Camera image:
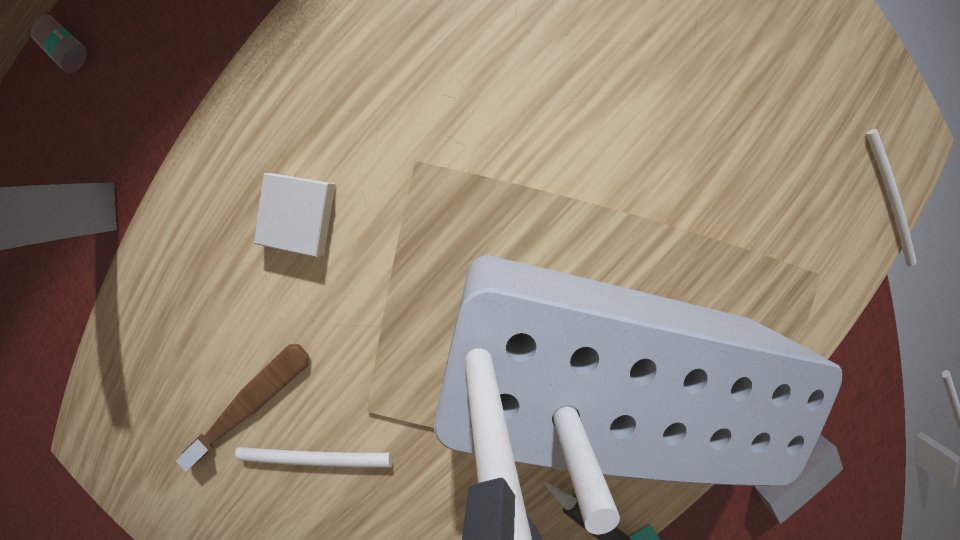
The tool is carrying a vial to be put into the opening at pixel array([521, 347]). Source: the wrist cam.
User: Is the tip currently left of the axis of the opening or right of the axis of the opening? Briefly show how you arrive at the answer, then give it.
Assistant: Tip at (478, 359), opening at (521, 347)
Gap along the axis ≈ 0.7 mm
Pushed straight in, it lands at (478, 358)
Its miss has a component of 43.8 px left
Scale that way ≈ 3.33 px/mm
Offset = 43.8 / 3.33 = 13.2 mm
Answer: Left

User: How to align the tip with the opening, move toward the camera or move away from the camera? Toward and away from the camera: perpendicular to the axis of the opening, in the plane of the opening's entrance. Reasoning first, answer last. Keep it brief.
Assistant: Tip at (478, 359), opening at (521, 347)
Gap along the axis ≈ 0.7 mm
Pushed straight in, it lands at (478, 358)
Its miss has a component of 6.0 px away from the camera
Scale that way ≈ 3.11 px/mm
Offset = 6.0 / 3.11 = 1.9 mm
Answer: Toward

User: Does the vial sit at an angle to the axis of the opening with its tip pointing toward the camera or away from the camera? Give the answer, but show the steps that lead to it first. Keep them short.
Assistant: If it were straight, the vial would be seen about 21° from end-on
It's seen about 29° from end-on
Its tail end leans 29 - 21 = 8° away from the camera, so its tip points toward the camera
Answer: Toward

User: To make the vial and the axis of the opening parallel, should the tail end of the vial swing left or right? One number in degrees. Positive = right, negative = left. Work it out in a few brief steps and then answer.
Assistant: Tip at (478, 359)
50 mm back along its center line: (496, 472)
If it were straight, that would be at (475, 448)
The difference has a component of 17.7 px right
At about 4.98 px/mm, that's 17.7 / 4.98 = 3.6 mm
Its tail end leans asin(3.6 / 50) = 4° that way, so its tip points left
Answer: -4

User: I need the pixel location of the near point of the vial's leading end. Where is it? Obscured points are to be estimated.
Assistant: (477, 348)

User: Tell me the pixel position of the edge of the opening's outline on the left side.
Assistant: (505, 349)

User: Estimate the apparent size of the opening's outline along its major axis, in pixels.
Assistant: 31

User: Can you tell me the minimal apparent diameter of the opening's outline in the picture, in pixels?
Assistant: 29

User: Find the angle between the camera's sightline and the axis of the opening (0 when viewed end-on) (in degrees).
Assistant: 20

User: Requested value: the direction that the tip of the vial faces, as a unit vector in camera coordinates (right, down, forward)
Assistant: [-0.08, -0.30, 0.95]
